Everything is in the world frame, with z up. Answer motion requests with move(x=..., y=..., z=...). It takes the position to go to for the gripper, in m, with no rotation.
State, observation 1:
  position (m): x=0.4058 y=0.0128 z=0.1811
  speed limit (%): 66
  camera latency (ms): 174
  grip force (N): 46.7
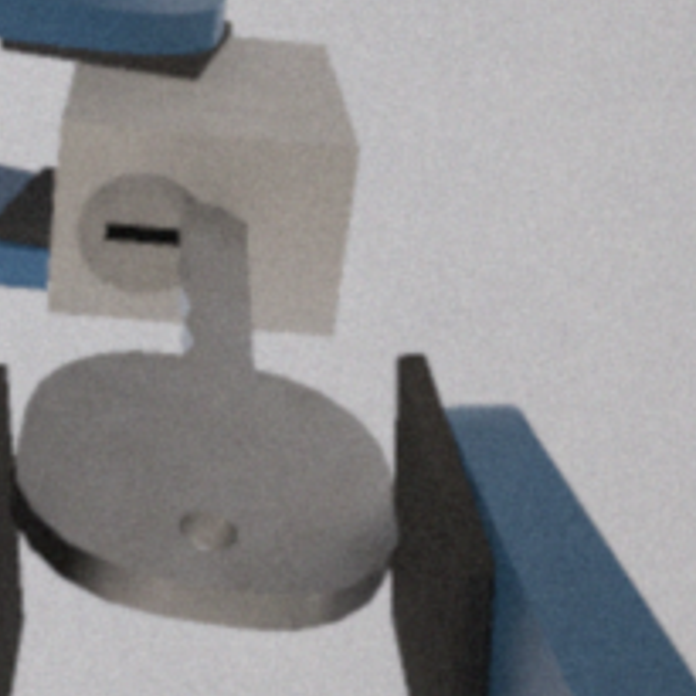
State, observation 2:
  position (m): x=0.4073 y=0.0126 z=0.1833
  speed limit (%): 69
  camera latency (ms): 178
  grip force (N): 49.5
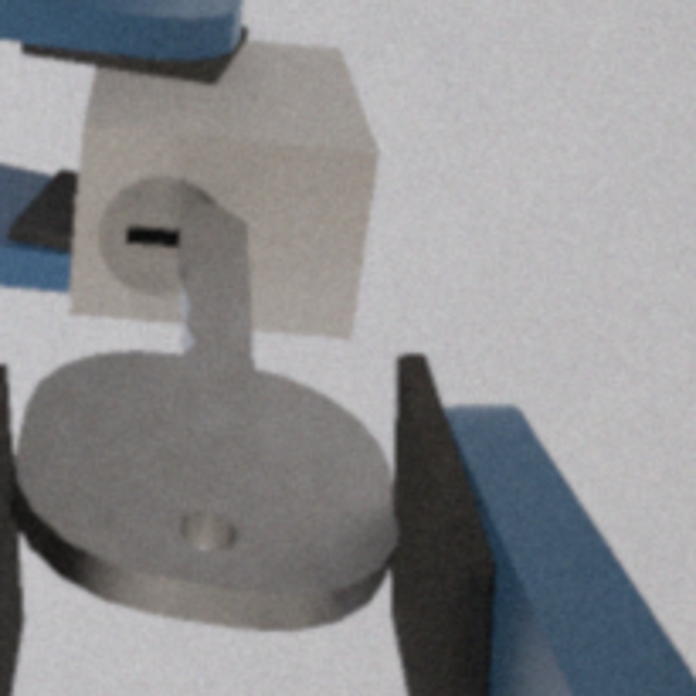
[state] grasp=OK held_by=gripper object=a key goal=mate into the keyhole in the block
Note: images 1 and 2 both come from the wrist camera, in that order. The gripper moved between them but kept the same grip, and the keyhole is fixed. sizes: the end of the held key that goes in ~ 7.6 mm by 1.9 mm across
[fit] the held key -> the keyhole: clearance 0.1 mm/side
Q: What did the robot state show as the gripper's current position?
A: x=0.4073 y=0.0126 z=0.1833

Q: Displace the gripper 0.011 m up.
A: move(x=0.4073, y=0.0126, z=0.1943)

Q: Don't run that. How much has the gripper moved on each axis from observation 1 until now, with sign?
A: x=0.0015 y=-0.0002 z=0.0022
